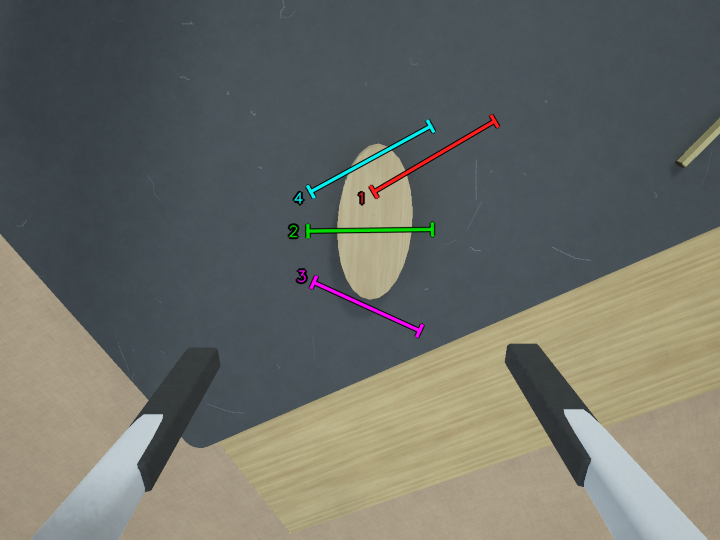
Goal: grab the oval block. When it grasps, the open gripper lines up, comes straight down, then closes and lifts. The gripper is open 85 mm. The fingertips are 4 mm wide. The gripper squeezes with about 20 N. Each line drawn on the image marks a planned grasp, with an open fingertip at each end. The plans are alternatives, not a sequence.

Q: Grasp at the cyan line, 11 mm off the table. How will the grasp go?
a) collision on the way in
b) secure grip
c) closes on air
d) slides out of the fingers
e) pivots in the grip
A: d

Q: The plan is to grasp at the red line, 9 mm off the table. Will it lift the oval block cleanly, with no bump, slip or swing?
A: No.

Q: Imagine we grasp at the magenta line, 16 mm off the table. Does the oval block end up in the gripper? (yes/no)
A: no
